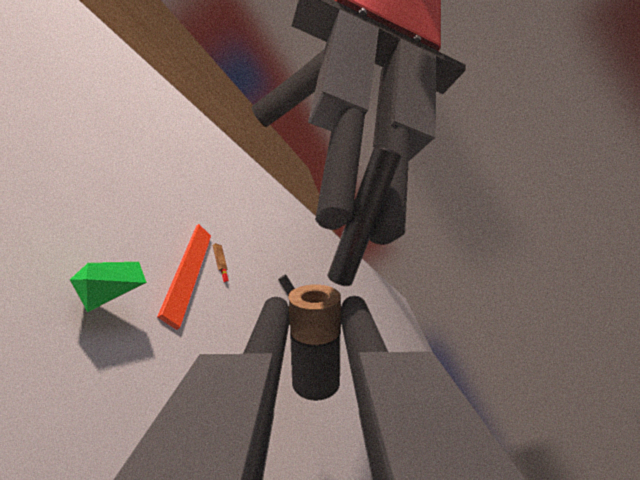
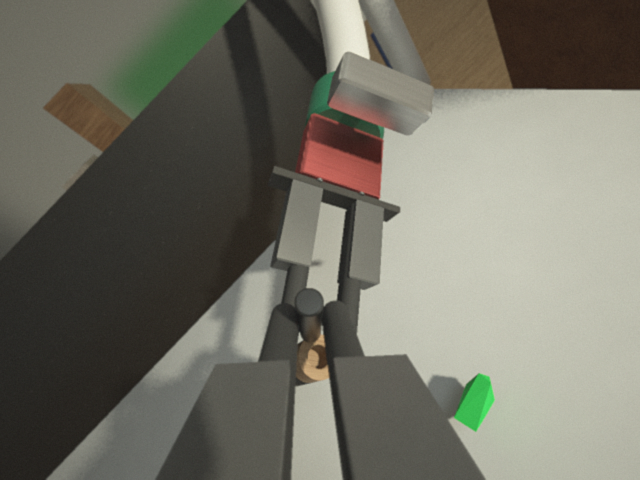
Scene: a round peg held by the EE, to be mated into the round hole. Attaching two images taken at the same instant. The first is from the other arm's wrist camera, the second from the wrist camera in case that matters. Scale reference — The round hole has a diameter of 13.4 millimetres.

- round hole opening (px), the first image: (314, 295)
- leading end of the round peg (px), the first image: (339, 281)
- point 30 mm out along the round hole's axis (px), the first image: (314, 235)
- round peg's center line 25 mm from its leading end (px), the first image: (358, 228)
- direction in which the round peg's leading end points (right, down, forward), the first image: [-0.32, 0.93, 0.20]
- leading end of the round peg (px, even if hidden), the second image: (310, 332)
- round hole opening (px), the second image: (319, 356)
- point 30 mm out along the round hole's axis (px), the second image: (340, 347)
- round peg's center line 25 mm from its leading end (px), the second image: (310, 321)
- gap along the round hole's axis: 1.18 cm
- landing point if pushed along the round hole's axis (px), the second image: (303, 336)
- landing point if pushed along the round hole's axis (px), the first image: (338, 305)
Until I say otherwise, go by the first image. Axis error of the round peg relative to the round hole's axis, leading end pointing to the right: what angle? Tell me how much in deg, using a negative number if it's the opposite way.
-19
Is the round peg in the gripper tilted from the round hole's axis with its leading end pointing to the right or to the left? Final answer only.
left
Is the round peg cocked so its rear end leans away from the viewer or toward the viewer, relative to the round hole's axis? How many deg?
away, 4°
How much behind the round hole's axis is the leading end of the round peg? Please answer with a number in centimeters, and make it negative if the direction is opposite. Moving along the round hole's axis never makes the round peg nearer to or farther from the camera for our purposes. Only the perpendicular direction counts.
-0.91
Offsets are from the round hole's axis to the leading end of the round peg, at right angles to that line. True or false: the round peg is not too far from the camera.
True
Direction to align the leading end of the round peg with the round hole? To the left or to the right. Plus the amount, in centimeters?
left, 1.11 cm
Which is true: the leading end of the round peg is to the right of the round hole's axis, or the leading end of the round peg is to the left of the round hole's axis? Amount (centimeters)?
right, 1.11 cm
